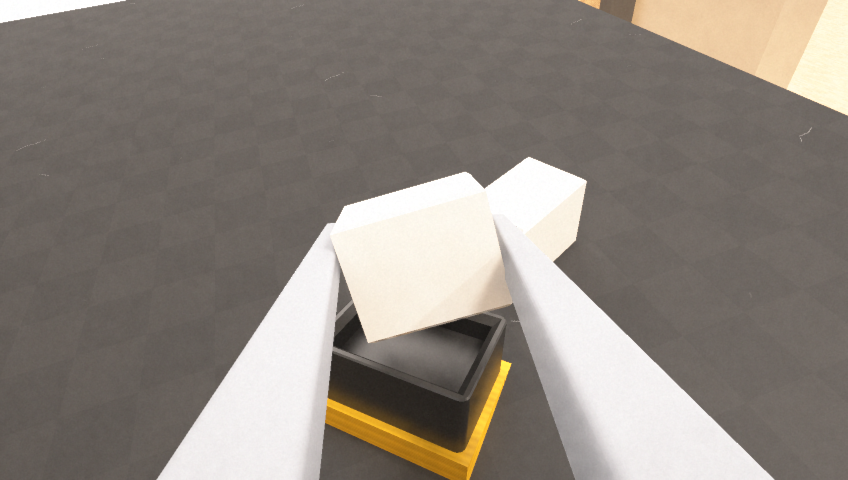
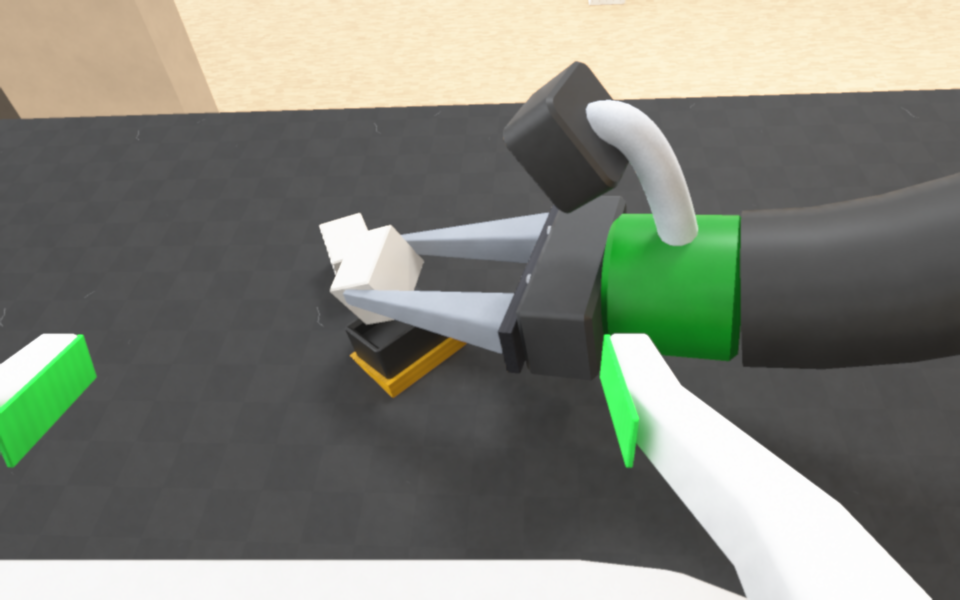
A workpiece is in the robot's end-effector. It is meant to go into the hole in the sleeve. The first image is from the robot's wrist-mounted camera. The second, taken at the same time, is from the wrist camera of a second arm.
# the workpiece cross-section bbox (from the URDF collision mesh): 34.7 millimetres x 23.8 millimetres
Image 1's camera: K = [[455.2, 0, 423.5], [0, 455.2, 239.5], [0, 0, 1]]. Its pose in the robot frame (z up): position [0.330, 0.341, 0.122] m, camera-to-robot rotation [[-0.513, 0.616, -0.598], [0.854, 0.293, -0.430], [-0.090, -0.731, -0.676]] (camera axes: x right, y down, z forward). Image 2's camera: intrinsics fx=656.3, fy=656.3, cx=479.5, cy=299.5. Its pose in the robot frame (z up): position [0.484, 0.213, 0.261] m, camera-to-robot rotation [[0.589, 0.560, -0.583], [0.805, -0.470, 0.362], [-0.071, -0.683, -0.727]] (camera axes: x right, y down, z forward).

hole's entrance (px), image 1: (412, 329)
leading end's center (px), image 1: (437, 304)
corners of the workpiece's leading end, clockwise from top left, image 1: (377, 303), (490, 272), (508, 306), (373, 343)
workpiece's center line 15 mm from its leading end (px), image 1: (421, 251)
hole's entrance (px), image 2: (395, 315)
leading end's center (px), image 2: (396, 293)
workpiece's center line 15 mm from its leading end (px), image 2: (378, 275)
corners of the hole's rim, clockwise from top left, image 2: (351, 325), (409, 287), (438, 304), (379, 345)
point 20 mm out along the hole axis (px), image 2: (382, 282)
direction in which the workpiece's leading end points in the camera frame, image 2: [0.51, 0.58, 0.64]
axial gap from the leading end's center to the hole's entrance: 8.7 mm
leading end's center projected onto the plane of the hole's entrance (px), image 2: (401, 307)
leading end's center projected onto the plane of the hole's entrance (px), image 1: (436, 330)
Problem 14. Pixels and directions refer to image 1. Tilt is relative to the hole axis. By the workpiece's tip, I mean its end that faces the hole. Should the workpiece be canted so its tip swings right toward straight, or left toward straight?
Left
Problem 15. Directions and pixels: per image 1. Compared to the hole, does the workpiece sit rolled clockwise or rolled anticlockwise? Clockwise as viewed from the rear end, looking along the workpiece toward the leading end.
anticlockwise
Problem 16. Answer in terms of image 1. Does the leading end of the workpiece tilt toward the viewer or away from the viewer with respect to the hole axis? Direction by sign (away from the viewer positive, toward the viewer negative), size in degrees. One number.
-12.3
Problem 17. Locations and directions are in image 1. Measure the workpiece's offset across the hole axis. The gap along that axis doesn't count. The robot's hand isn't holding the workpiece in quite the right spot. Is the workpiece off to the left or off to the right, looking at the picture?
It's off to the right.
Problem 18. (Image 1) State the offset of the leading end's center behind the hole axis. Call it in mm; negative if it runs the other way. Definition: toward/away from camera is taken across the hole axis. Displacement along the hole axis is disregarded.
-0.3
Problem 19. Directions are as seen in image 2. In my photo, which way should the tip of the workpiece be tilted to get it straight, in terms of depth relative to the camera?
Toward the camera
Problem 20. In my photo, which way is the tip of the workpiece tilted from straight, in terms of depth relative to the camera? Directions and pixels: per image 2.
Away from the camera
